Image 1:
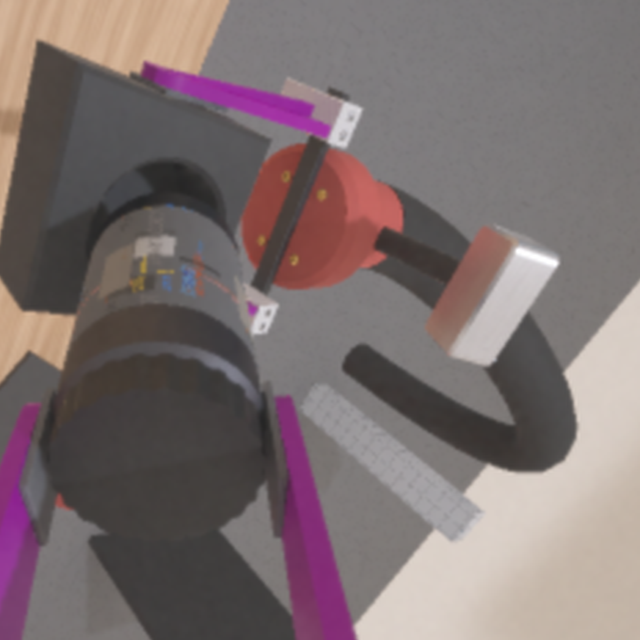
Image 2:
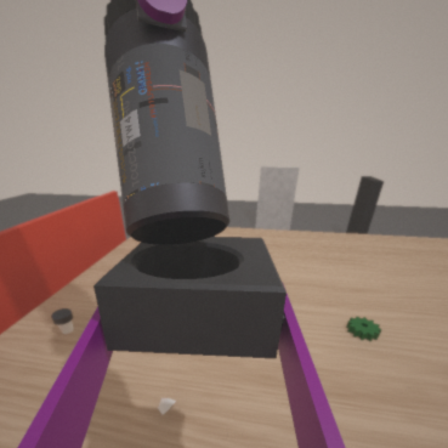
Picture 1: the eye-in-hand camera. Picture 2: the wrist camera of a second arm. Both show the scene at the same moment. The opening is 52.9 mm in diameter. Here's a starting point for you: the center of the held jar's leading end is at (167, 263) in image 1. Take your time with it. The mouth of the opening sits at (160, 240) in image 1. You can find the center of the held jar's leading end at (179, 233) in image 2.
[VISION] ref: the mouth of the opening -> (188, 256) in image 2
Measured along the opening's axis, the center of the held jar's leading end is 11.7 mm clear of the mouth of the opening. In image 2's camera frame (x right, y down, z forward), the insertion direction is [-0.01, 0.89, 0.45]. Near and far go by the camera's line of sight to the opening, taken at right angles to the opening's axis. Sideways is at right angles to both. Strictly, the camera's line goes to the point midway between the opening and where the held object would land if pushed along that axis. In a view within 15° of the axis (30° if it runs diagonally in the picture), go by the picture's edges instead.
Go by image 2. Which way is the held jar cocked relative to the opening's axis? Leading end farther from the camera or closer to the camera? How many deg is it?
closer, 29 deg

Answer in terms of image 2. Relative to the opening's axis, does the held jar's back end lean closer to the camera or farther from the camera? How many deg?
farther, 29 deg

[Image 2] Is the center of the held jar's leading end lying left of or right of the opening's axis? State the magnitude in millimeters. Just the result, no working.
left, 4 mm

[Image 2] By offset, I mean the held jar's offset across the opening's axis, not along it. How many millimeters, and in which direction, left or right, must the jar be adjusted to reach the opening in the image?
4 mm, right

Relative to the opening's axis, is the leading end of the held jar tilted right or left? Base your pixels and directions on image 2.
right

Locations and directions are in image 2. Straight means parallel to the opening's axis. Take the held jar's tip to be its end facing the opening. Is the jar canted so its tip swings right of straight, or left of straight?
Right
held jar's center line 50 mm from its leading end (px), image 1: (163, 343)
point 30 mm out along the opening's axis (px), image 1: (202, 276)
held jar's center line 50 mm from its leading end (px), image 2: (167, 135)
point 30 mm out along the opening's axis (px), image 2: (186, 194)
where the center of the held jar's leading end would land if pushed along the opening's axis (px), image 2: (180, 255)
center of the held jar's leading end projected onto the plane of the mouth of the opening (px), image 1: (151, 250)
